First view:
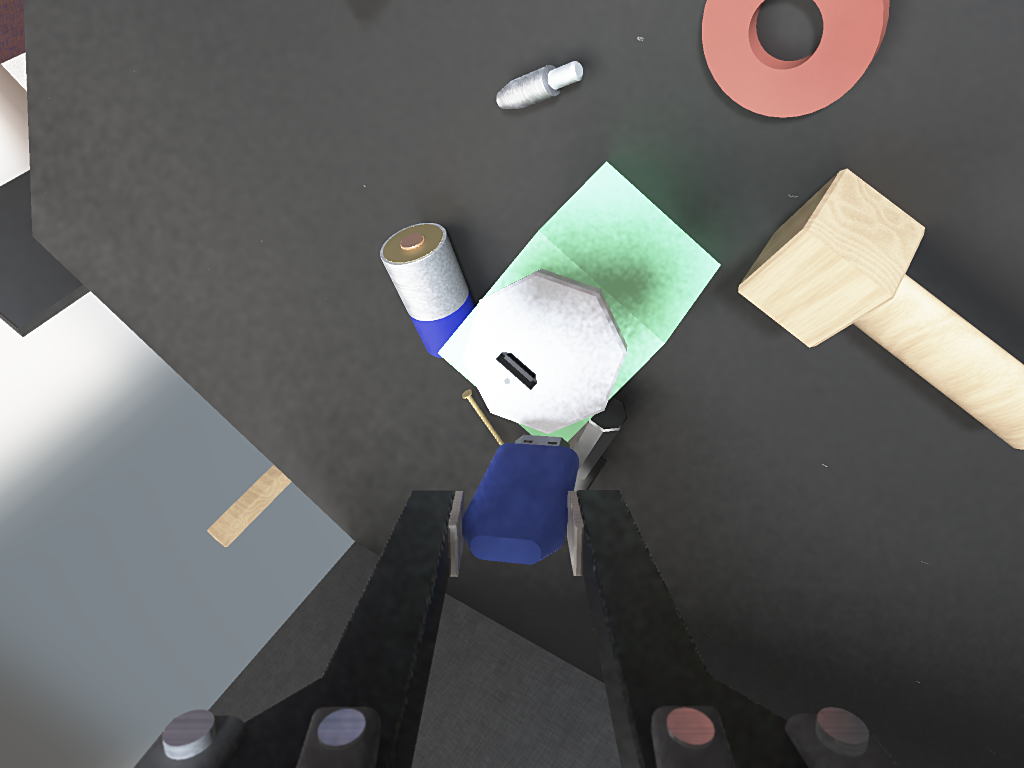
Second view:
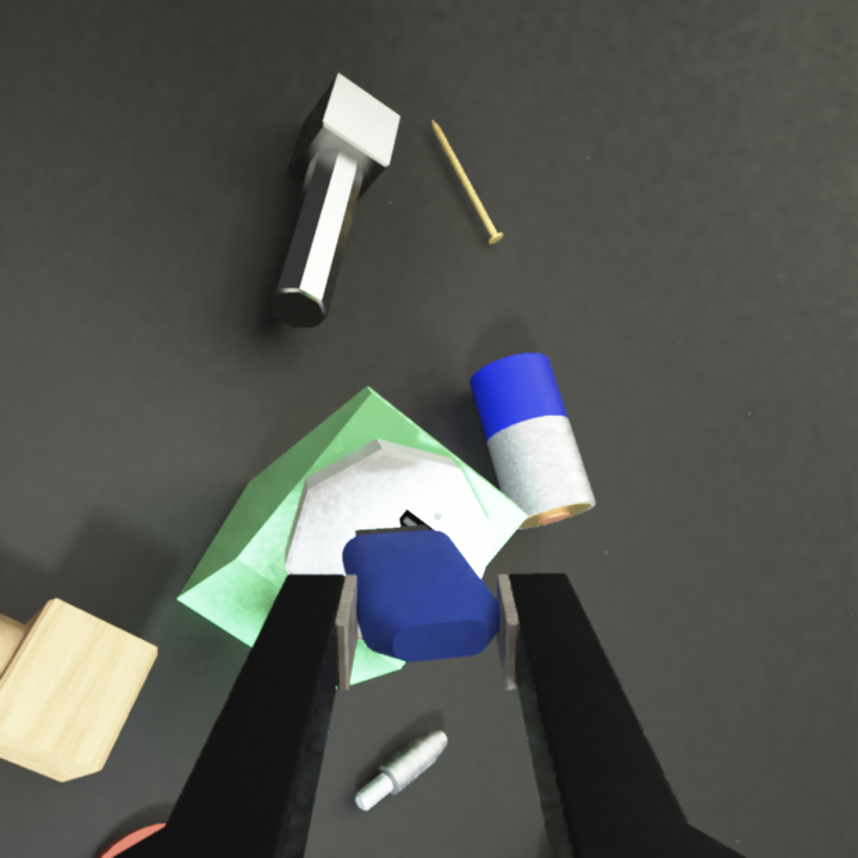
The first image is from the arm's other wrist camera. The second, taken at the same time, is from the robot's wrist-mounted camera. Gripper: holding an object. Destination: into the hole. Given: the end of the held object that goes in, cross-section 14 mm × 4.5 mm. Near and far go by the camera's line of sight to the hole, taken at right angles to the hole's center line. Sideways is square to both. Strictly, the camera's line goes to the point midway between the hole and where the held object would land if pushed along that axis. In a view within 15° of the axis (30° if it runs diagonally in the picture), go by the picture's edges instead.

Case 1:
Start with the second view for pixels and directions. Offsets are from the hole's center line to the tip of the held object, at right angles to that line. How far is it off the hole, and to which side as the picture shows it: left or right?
6.6 mm to the left
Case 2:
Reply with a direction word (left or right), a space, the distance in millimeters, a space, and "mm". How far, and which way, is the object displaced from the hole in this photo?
left 6.6 mm
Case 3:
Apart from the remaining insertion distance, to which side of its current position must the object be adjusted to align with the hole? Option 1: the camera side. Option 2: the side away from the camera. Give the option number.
2
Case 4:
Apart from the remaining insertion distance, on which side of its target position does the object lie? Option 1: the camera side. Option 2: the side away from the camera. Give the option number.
1
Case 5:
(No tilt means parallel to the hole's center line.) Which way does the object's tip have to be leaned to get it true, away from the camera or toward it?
Toward
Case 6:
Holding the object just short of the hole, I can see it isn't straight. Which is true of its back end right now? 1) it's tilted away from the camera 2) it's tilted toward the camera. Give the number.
2
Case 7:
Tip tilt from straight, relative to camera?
2.7° away from the camera.
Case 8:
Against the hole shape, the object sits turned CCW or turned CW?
CCW
